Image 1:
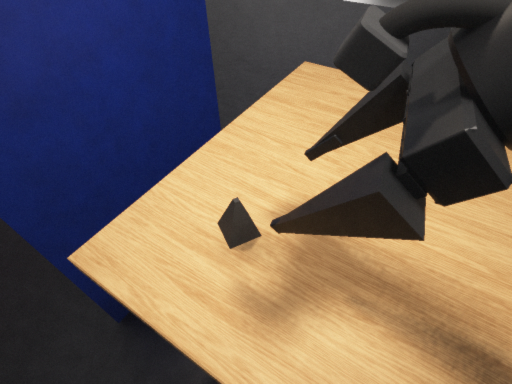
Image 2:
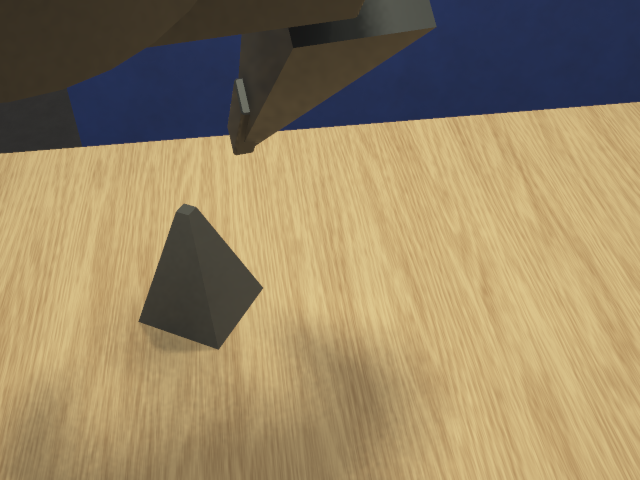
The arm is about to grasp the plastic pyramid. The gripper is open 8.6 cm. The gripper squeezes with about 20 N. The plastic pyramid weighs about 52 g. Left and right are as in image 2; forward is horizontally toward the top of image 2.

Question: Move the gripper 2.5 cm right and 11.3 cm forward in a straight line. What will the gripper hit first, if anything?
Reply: Nothing
